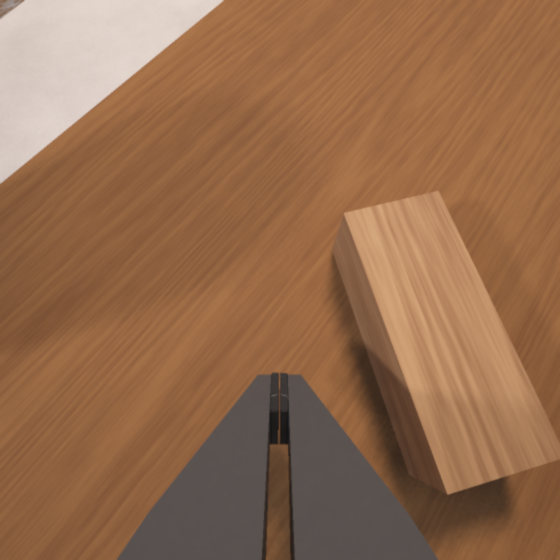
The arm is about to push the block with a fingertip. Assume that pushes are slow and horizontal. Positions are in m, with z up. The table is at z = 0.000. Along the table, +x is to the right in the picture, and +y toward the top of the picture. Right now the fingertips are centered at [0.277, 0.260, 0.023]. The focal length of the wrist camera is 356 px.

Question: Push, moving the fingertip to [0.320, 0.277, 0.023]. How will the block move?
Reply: It slides along with almost no turn.

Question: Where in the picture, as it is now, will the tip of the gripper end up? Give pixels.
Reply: [420, 330]

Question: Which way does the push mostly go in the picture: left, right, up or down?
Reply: right

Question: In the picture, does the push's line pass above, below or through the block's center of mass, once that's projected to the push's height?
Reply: Through it
